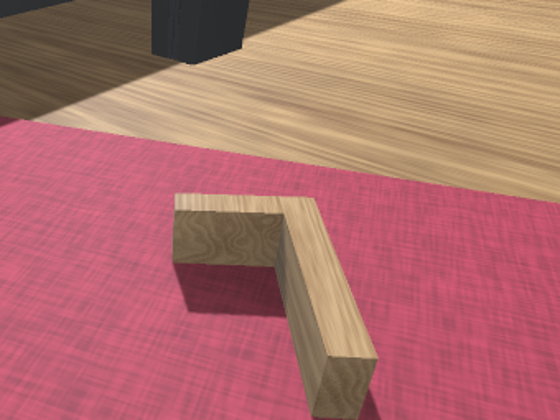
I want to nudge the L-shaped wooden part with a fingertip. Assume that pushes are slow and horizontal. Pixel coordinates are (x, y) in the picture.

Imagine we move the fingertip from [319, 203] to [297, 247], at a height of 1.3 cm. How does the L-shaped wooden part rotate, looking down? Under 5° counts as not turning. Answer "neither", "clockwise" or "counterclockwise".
neither
